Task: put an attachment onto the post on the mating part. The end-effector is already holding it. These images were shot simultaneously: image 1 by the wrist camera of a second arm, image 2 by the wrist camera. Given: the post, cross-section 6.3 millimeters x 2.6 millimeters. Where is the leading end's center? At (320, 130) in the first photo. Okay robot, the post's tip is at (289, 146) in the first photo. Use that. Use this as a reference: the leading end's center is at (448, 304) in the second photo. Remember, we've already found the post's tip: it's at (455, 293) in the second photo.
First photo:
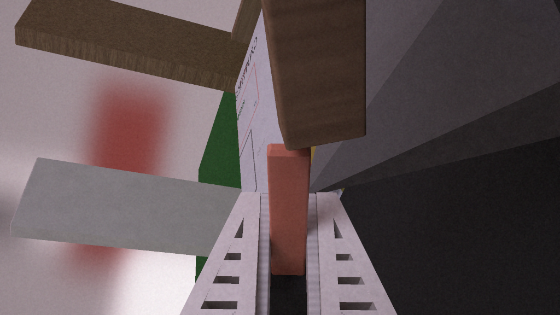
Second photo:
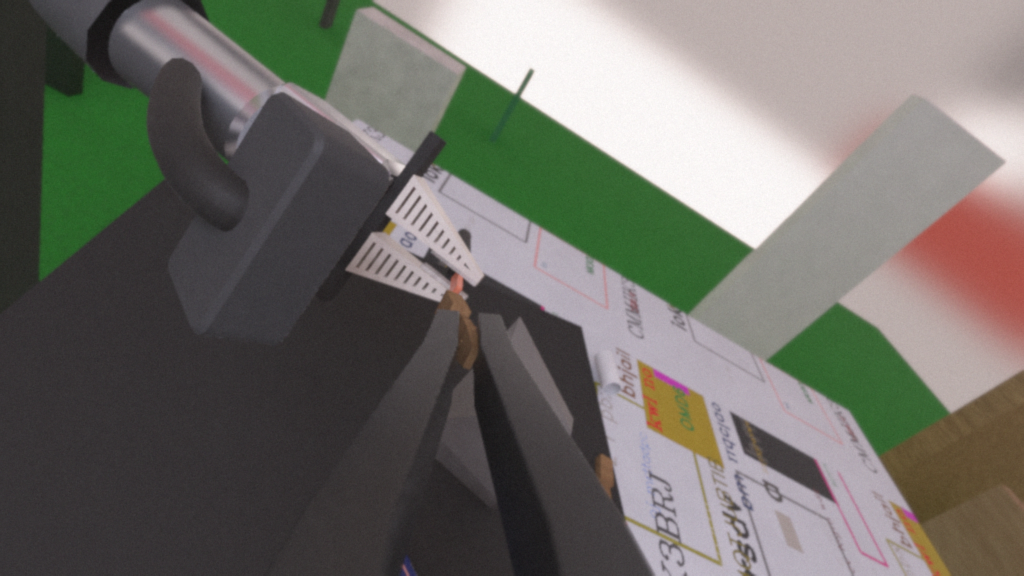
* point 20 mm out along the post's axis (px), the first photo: (289, 12)
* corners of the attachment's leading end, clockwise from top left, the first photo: (278, 124), (351, 110), (367, 137), (286, 152)
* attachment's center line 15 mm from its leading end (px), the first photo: (312, 24)
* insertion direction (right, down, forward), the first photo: [0.01, 0.72, 0.69]
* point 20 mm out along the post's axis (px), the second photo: (453, 308)
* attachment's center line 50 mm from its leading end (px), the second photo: (467, 349)
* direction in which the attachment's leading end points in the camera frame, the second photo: [-0.23, -0.23, 0.94]
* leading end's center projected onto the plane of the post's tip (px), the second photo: (449, 302)
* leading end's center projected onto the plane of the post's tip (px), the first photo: (319, 145)
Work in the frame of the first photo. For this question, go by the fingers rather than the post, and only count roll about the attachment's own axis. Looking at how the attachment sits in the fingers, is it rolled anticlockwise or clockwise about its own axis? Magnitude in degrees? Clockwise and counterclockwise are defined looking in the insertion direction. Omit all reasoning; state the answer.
clockwise, 20°
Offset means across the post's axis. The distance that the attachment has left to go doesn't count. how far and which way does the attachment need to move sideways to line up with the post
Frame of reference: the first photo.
4.3 mm left
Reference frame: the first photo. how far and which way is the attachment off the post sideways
4.3 mm right
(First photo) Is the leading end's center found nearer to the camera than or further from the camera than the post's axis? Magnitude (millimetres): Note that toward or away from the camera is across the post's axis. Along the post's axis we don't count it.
further, 0.5 mm
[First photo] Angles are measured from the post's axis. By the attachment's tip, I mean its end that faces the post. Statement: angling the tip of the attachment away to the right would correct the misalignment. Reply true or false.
false
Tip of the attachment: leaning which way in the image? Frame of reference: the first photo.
Right
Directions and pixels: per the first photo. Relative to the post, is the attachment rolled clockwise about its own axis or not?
no
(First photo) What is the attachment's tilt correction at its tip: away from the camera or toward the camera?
The tip needs 6° away from the camera.
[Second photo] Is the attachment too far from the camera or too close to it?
Too far from the camera, by 4.0 mm.
